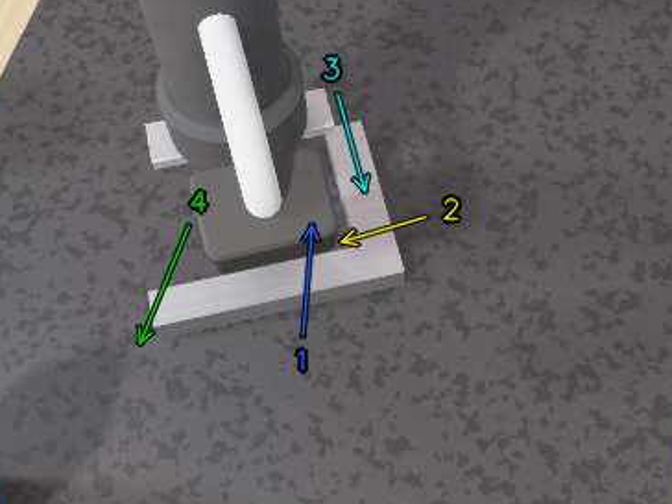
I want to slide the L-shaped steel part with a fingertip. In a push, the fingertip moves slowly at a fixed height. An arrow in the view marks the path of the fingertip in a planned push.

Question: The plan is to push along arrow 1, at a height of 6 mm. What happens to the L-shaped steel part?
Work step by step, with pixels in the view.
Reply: The push goes from (303, 335) to (312, 225).
In the view, it goes mostly up.
The center of mass is at (309, 250).
The push's line passes through the center of mass.
Pushing up, through the center of mass, slides it with almost no turn.
Answer: It slides along with almost no turn.
